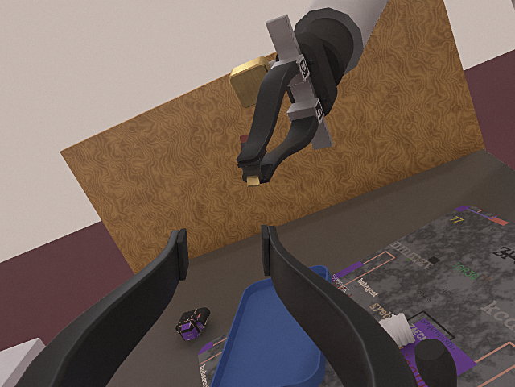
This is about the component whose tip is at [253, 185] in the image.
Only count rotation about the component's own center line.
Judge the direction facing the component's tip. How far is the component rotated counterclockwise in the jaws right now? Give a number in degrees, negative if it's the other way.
-17
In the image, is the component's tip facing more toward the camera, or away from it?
toward
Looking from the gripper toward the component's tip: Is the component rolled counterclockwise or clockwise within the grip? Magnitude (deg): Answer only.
17° counterclockwise
